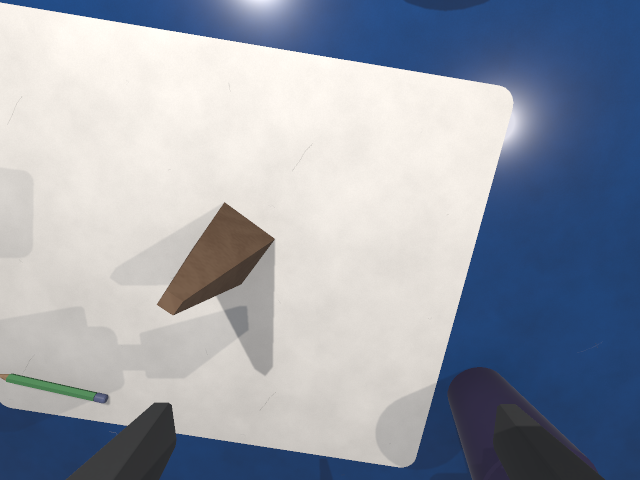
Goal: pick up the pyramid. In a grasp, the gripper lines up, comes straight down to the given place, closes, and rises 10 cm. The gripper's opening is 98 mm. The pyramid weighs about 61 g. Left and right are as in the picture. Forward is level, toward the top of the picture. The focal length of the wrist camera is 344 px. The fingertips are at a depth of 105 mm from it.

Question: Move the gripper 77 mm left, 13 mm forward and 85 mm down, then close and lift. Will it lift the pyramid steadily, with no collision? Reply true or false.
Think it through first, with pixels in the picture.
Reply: Open fingertips: (100, 281) and (279, 280)
Their height above the table: 85 mm
Way in: clear.
The fingers overlap it by 25 mm from their tips.
Width at the pads: 24 mm
Once gripped, the pads press on it about 15° from head-on.
Weight: about 61 g
Center of mass: (219, 256), 1 mm horizontally from the middle of where it's gripped
The pads can hold that.
Answer: true
